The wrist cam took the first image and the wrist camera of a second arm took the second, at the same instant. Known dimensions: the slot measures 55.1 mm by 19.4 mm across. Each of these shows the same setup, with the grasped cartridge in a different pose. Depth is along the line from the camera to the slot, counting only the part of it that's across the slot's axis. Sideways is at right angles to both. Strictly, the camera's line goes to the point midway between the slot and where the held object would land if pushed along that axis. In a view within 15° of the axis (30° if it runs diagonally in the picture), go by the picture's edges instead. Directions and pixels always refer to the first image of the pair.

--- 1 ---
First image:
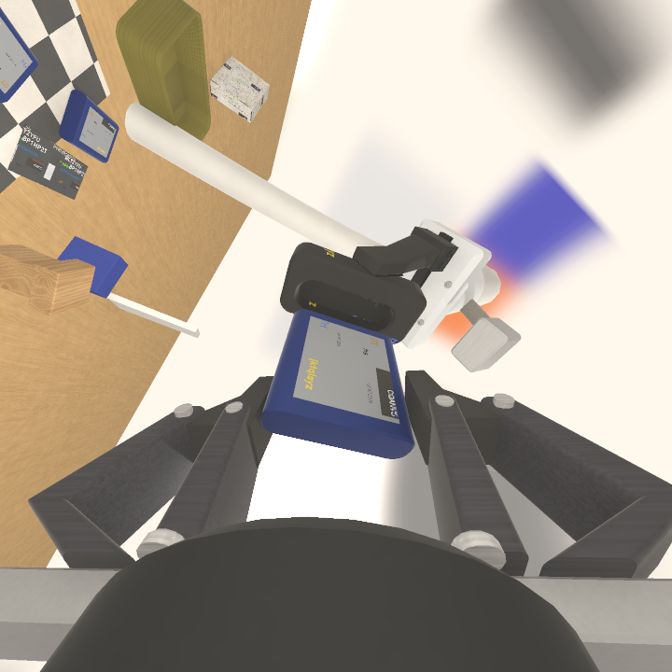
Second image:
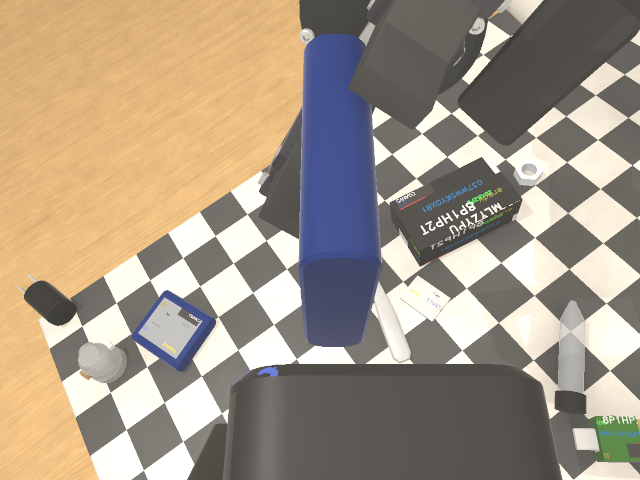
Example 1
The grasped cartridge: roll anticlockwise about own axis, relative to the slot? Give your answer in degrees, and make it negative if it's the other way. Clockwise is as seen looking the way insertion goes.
0
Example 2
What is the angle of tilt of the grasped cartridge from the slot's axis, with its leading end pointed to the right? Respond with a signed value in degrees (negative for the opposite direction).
0
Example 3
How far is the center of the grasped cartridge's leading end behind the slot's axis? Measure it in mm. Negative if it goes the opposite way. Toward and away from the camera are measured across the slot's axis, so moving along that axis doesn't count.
0.5
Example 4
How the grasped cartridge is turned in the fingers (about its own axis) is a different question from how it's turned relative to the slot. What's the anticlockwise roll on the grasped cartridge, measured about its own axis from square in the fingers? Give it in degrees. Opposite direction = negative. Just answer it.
-25
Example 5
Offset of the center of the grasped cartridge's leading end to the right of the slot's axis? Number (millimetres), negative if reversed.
-1.2
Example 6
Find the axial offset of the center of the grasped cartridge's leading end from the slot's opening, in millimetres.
21.5 mm

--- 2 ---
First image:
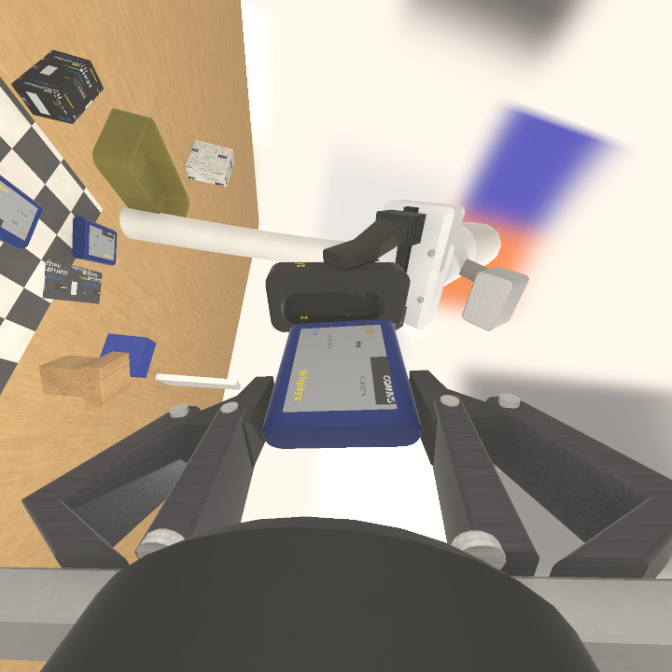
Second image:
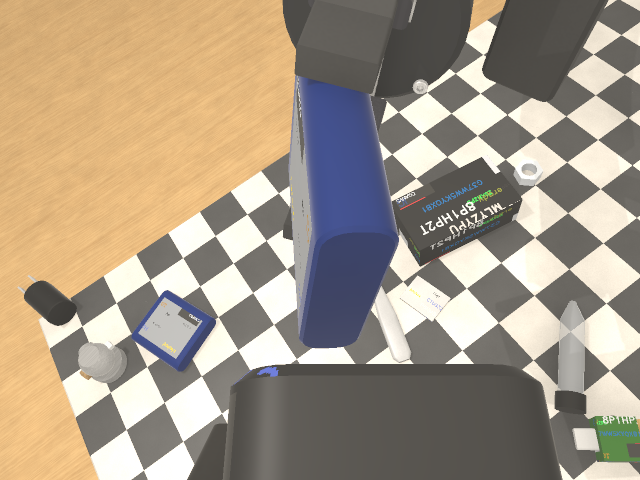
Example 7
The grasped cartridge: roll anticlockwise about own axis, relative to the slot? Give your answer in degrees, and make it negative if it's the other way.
6
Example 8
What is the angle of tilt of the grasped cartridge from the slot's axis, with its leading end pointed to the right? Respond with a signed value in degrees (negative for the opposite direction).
5
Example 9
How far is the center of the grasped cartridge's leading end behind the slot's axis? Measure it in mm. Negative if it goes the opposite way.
0.5
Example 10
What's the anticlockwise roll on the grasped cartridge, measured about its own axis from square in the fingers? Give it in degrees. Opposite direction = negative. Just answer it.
0
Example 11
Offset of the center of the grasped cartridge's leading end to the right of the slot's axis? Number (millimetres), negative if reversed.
2.6
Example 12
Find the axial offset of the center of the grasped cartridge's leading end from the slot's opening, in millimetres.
22.2 mm

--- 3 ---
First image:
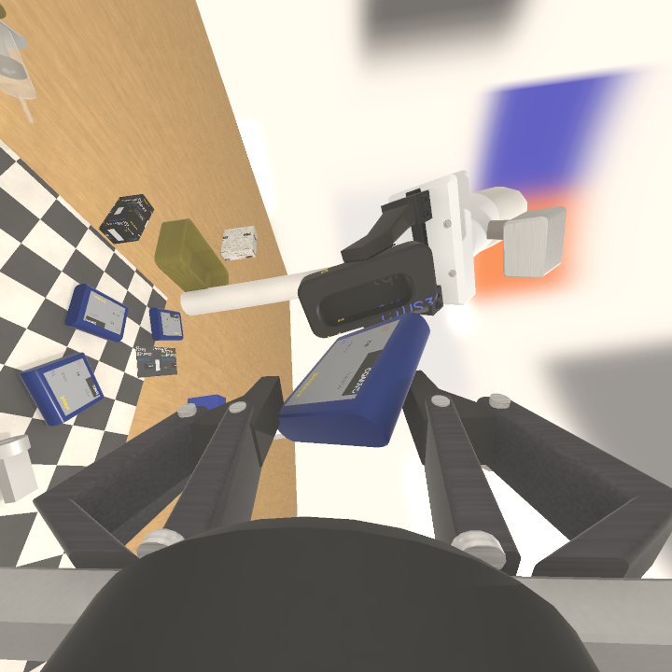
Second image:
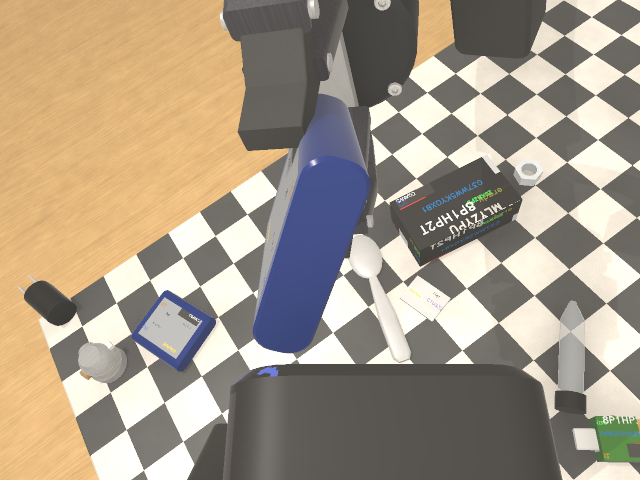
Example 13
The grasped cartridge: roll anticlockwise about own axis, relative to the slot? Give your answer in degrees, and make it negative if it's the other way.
18
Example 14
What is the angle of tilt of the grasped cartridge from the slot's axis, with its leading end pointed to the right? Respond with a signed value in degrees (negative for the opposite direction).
32
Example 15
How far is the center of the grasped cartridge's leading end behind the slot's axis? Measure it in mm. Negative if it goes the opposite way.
7.1
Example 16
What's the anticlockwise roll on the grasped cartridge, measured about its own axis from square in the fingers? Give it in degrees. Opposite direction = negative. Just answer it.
33
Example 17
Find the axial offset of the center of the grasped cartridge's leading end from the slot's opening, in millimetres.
31.4 mm

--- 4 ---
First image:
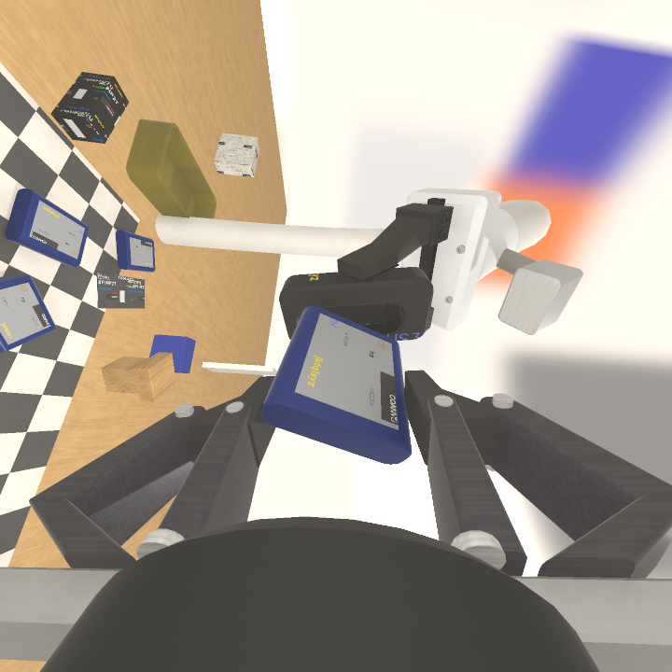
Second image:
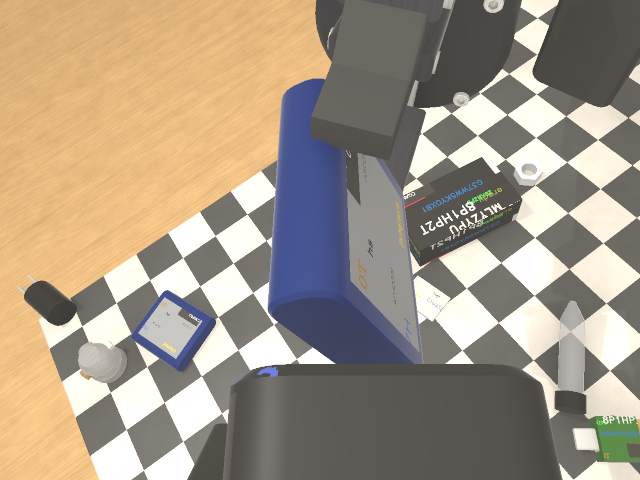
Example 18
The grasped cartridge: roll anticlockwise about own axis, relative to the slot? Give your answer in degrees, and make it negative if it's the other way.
-28
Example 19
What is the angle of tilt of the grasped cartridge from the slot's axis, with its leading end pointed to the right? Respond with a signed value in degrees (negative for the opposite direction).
6
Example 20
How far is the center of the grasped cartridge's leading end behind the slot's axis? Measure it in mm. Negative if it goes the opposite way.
-2.8
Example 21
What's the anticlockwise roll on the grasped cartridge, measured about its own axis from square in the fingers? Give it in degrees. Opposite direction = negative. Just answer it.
-28
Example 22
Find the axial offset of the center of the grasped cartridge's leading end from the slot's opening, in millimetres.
12.7 mm

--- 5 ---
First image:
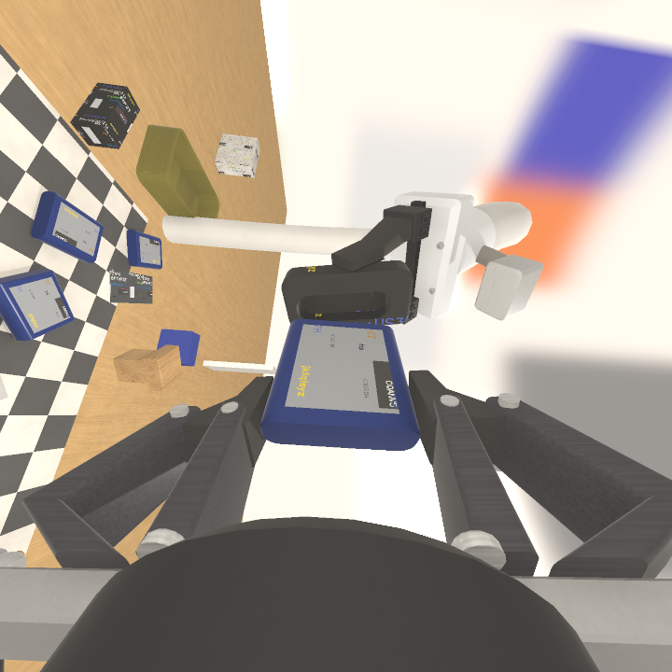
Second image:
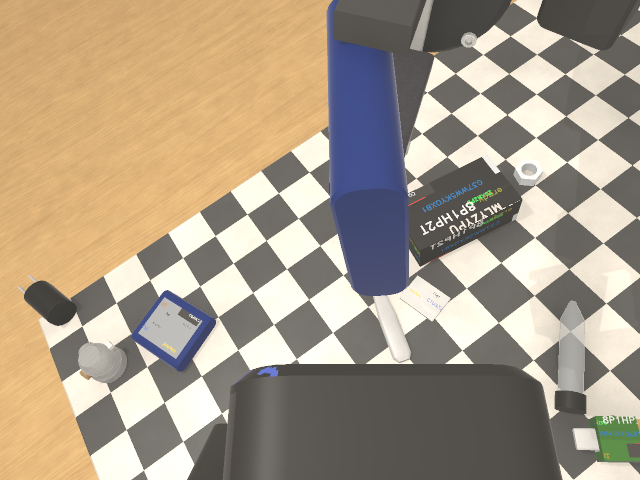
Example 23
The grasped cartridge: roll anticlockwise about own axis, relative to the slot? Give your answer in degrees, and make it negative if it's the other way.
-9
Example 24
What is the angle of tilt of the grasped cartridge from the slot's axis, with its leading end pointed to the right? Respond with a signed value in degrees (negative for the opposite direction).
0
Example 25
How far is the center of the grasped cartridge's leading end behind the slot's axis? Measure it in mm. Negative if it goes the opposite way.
-7.5
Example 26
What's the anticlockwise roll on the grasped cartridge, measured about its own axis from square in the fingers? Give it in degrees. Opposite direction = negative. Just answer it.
-9
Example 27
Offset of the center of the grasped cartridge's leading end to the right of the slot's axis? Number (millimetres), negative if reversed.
-0.6
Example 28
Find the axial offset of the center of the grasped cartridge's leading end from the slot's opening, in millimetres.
34.6 mm
